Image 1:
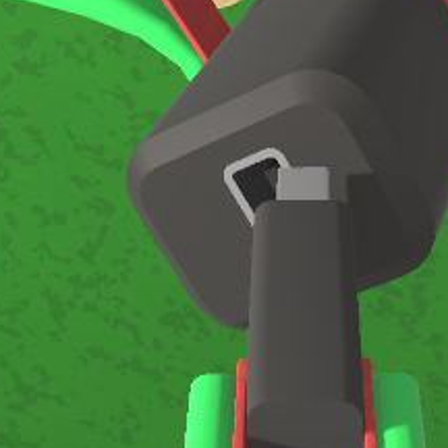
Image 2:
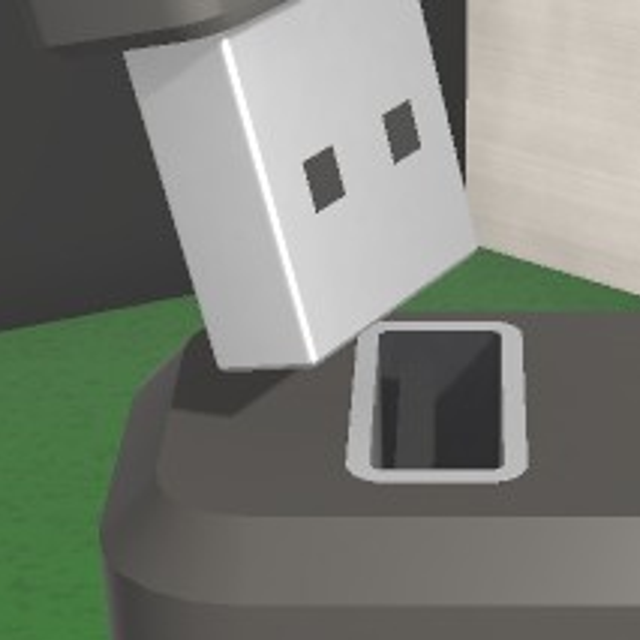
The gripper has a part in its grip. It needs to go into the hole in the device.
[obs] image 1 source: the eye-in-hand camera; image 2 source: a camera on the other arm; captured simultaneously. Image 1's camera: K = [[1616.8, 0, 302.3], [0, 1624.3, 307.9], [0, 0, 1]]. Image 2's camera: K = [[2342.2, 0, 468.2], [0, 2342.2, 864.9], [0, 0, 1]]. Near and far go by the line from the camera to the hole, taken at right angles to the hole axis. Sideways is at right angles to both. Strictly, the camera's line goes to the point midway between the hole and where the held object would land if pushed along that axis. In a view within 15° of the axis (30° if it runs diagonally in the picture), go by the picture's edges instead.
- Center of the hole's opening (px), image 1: (285, 220)
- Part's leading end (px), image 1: (303, 226)
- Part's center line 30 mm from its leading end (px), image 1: (304, 411)
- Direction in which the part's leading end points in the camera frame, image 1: [0.00, -0.50, 0.86]
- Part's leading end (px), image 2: (353, 310)
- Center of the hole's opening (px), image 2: (438, 396)
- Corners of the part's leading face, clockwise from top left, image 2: (216, 374), (387, 258), (482, 250), (315, 369)
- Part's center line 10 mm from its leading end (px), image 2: (281, 40)
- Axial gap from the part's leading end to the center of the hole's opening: 3.5 mm
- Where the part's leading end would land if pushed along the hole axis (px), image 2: (356, 396)
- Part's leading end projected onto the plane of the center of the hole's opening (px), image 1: (313, 208)

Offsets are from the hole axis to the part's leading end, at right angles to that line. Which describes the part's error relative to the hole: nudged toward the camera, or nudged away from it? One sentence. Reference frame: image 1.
It's nudged toward the camera.

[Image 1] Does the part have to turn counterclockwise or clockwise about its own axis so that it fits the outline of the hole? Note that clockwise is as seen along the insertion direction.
Counterclockwise

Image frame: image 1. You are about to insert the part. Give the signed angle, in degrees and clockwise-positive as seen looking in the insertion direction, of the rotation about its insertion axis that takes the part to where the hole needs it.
-30°

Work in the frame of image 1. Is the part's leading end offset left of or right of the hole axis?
Right

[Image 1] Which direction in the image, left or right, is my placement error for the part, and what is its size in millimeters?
Right, 1.7 mm

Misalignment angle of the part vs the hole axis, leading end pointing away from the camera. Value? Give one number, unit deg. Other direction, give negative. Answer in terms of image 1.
8

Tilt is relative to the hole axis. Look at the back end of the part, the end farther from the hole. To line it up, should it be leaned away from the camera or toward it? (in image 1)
Away

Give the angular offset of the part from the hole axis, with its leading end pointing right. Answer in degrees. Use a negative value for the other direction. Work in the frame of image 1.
-13

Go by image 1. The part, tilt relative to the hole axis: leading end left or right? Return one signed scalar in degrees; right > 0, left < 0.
-13

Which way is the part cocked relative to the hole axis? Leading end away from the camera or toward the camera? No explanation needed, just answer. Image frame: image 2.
Toward

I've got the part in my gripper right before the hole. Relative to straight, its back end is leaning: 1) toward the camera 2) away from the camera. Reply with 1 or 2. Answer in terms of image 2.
2
